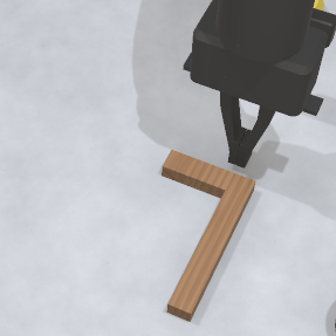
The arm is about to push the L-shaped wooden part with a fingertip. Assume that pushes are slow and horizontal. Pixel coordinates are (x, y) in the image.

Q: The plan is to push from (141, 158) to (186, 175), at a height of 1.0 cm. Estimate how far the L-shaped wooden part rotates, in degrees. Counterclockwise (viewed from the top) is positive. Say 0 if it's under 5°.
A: -11
